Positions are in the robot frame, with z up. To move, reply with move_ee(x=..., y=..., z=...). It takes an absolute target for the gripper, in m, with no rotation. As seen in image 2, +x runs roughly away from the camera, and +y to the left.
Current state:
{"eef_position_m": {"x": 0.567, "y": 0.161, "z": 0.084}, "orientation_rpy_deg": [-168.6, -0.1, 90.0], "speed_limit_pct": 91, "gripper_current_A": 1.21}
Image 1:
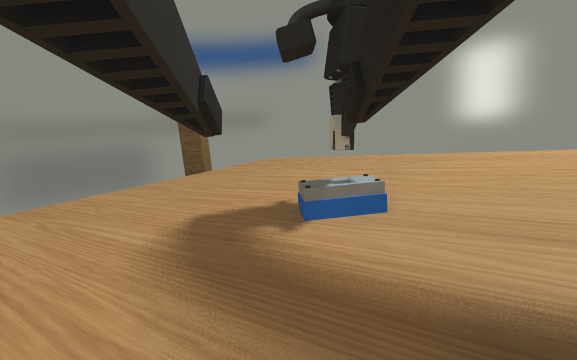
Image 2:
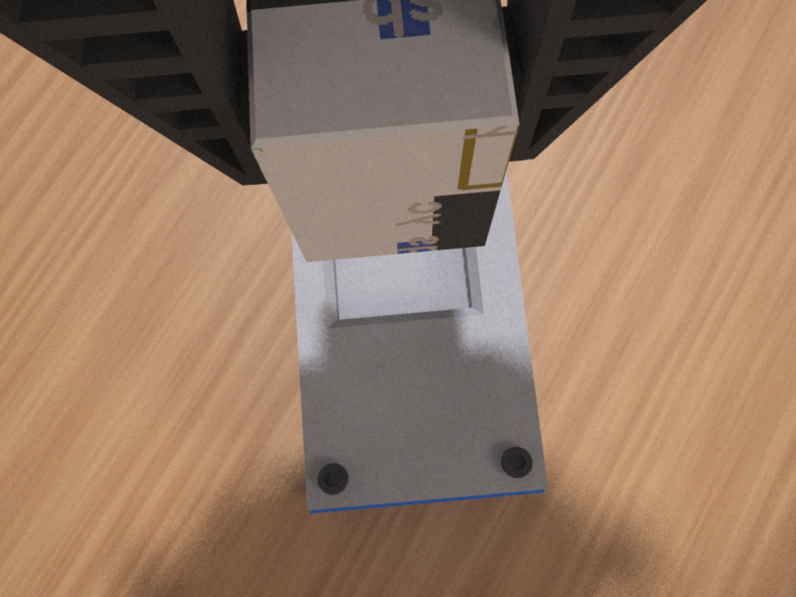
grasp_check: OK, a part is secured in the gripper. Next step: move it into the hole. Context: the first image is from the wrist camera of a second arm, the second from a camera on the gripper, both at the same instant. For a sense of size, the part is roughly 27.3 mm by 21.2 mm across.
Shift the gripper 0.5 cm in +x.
move_ee(x=0.572, y=0.161, z=0.084)

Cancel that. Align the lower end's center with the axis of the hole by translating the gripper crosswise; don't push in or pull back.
move_ee(x=0.566, y=0.160, z=0.084)
